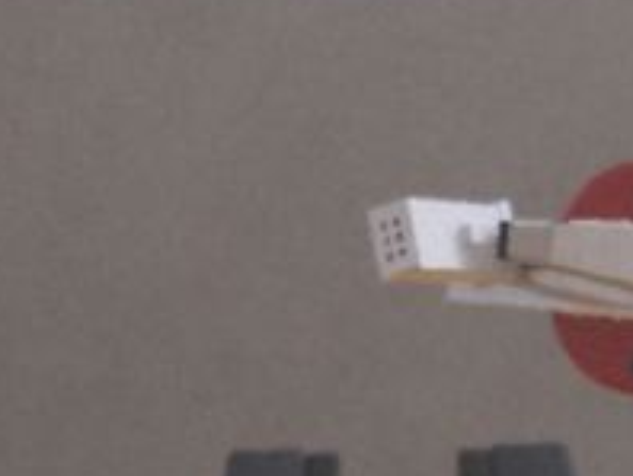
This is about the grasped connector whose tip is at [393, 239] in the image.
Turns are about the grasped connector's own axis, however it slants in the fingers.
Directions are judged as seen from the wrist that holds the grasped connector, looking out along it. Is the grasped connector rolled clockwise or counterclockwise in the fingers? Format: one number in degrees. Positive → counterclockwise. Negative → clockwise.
-18

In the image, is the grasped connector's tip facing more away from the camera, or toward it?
toward
